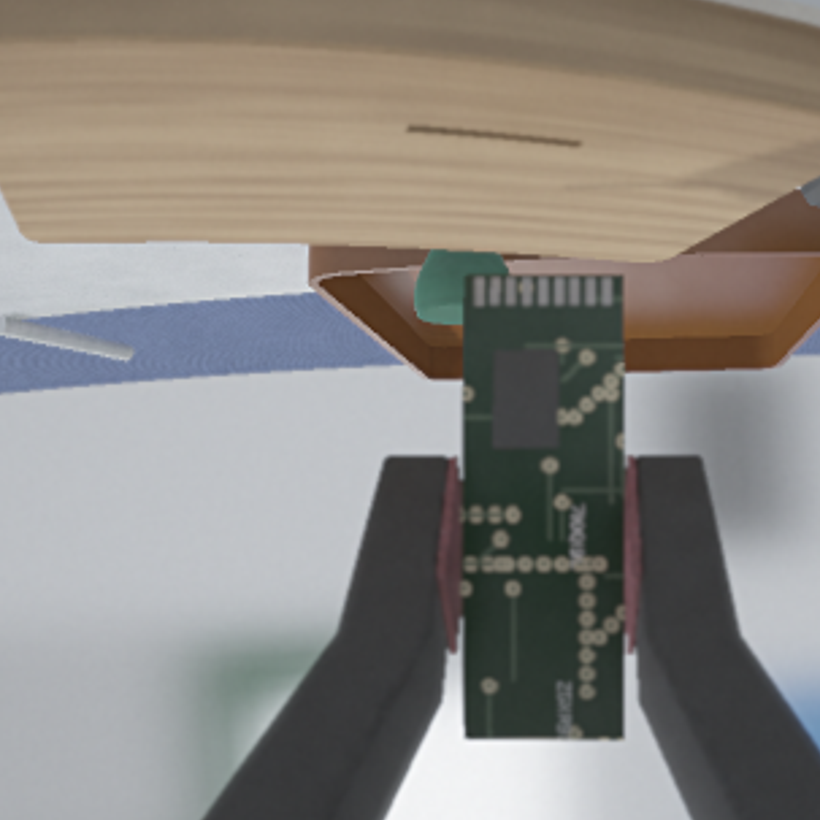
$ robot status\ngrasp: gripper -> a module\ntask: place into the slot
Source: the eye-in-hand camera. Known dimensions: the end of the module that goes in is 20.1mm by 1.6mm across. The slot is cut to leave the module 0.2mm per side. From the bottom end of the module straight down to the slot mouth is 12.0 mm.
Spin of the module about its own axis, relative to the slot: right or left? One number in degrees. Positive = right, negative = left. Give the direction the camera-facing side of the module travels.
-21

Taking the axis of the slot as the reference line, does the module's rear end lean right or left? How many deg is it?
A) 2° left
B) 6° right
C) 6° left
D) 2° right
A

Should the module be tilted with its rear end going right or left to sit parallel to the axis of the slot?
Right

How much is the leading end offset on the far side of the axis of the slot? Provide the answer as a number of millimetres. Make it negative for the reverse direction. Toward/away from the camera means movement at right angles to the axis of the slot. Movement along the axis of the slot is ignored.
18

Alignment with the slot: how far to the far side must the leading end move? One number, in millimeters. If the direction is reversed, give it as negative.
-18

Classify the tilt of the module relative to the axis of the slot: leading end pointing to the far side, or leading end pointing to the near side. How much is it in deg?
1° to the far side
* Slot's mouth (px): (496, 135)
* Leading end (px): (543, 275)
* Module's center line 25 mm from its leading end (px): (543, 471)
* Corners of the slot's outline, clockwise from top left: (409, 124), (585, 141), (578, 147), (405, 131)
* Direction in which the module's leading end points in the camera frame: [0.00, -1.00, 0.01]
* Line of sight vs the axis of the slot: 67°
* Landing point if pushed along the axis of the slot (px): (541, 187)
